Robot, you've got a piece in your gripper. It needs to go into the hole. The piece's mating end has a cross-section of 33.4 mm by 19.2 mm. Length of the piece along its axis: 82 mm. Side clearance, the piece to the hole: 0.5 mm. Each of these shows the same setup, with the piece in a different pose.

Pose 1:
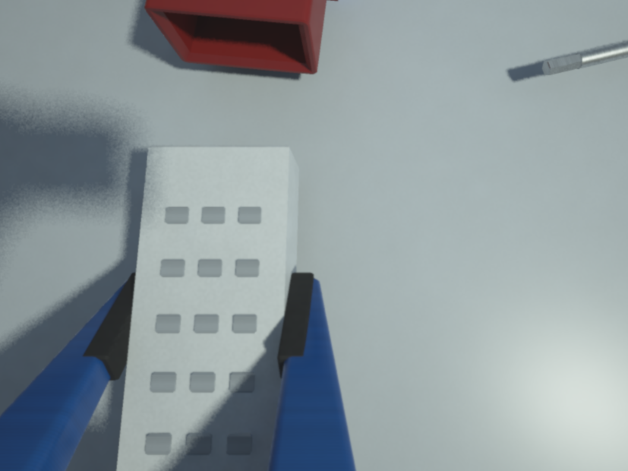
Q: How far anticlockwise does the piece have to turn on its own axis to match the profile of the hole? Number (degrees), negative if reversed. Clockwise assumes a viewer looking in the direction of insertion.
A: 0
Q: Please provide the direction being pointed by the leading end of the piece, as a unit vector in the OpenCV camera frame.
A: [0.00, -0.98, 0.20]

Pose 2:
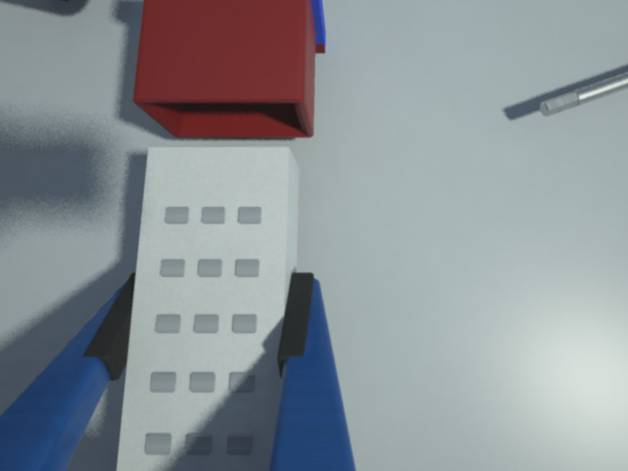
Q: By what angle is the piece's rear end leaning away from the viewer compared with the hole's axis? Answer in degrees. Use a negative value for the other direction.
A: 0
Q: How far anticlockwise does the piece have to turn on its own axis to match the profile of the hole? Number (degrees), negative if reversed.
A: 0
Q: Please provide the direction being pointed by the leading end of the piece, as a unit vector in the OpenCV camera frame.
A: [0.00, -0.98, 0.20]

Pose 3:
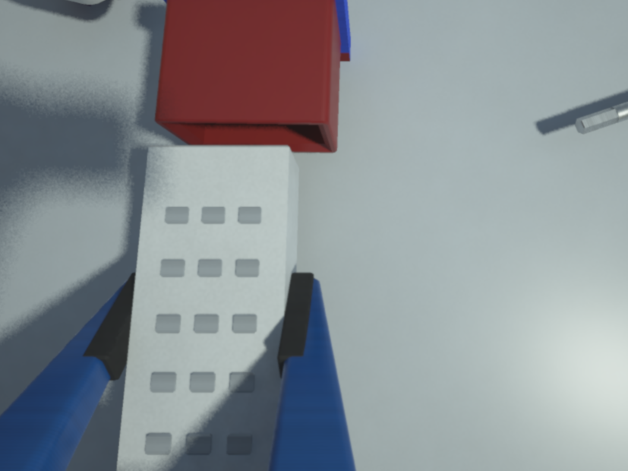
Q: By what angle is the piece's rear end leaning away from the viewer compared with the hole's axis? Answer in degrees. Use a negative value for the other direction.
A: -3
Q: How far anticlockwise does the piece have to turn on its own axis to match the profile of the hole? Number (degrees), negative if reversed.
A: 2
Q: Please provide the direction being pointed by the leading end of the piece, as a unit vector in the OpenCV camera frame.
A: [0.00, -0.98, 0.20]

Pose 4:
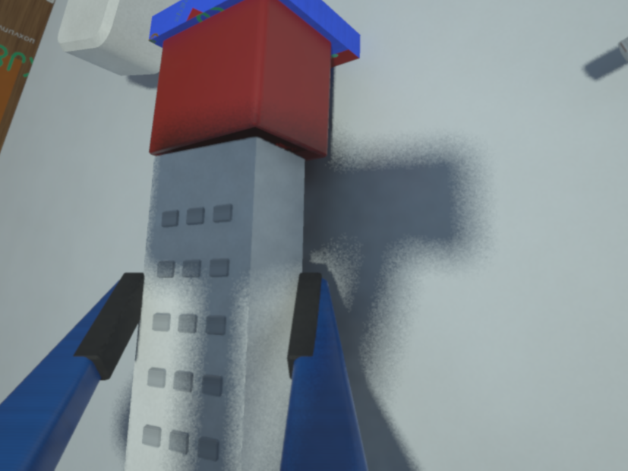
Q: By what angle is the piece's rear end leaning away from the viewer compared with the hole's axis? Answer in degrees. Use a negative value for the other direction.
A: 1
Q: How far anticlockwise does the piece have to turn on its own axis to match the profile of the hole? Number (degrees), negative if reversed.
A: 6
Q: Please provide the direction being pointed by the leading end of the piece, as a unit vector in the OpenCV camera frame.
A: [0.00, -0.98, 0.20]

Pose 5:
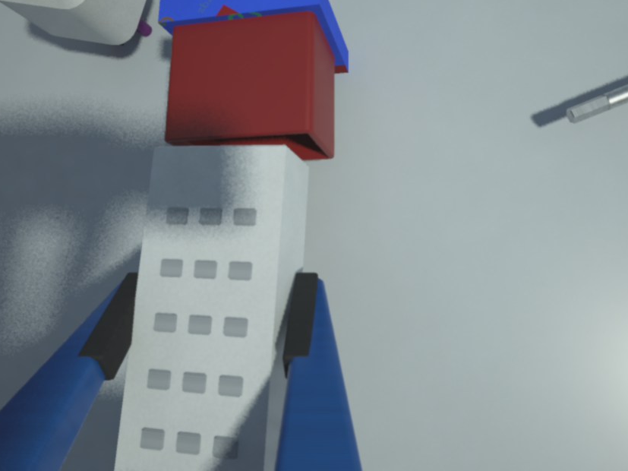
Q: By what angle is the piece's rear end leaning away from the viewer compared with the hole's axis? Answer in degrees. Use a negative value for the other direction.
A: 1
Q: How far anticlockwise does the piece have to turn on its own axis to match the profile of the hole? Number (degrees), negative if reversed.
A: 0
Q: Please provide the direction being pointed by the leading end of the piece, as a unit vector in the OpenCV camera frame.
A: [0.04, -0.98, 0.17]

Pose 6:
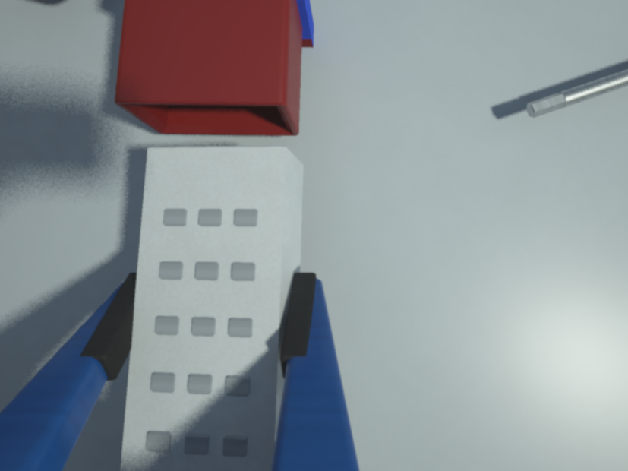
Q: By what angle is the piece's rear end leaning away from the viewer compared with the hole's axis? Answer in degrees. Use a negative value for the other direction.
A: 0
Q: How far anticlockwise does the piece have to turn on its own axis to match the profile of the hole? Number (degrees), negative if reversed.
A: -6
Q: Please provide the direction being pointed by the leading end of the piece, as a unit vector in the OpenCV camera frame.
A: [0.01, -0.99, 0.15]

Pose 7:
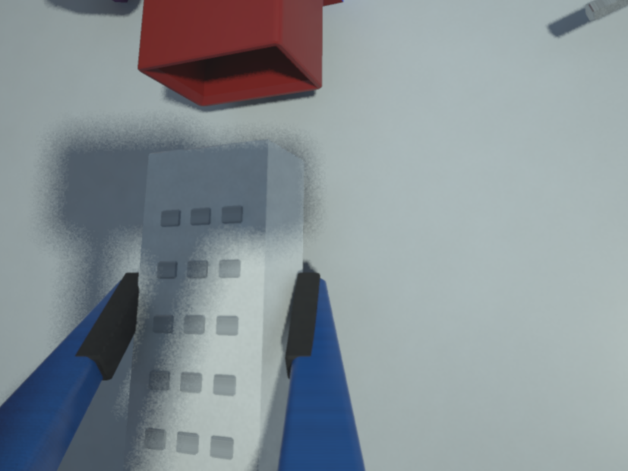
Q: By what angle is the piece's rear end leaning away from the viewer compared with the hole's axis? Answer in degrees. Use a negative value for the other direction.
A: 0
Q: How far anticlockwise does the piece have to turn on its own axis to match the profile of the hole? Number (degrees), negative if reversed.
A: 0
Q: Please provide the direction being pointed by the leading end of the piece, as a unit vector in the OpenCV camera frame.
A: [-0.01, -0.98, 0.18]

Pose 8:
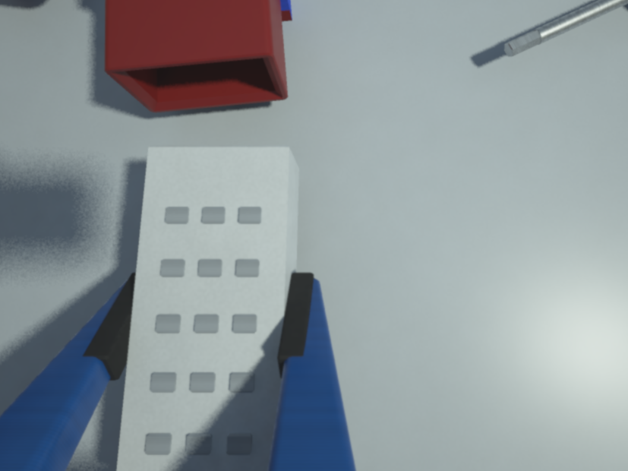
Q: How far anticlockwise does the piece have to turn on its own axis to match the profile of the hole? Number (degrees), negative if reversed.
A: 0
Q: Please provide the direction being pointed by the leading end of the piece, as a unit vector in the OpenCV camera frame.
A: [0.00, -0.98, 0.20]
